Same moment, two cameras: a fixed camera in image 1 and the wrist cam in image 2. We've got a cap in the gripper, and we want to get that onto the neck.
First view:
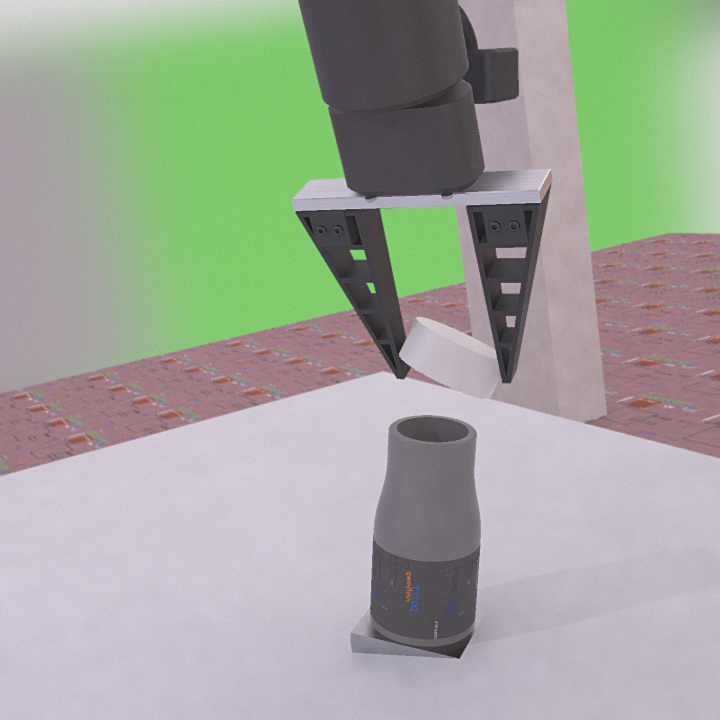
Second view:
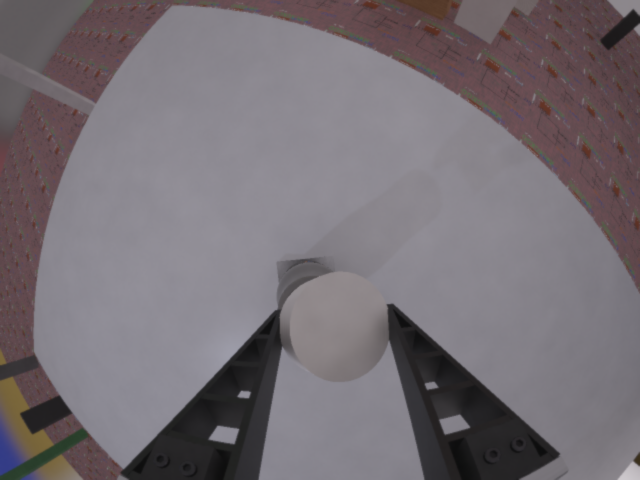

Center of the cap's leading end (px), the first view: (444, 375)
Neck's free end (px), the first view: (432, 429)
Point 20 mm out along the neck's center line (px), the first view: (434, 389)
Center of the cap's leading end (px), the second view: (326, 326)
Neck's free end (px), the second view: (313, 311)
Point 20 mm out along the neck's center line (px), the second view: (315, 320)
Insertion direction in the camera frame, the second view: [-0.08, 0.04, 1.00]
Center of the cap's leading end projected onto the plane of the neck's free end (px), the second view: (321, 312)
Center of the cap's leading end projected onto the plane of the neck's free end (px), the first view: (441, 431)
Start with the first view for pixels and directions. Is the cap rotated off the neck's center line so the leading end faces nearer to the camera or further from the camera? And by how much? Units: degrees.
Nearer, 7.1 degrees
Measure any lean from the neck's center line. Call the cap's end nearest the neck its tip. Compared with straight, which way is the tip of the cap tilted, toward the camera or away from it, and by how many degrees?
Toward the camera, 7.1°
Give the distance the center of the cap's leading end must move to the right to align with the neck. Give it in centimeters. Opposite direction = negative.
-0.4
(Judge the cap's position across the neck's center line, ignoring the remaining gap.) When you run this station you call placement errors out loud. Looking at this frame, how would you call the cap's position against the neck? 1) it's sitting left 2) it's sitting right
2
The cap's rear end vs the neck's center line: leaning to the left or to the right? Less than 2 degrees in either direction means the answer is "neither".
Right
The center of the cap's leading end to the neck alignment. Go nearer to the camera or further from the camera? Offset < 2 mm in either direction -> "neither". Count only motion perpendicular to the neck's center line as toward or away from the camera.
Further
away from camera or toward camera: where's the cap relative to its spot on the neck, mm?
toward camera, 3 mm
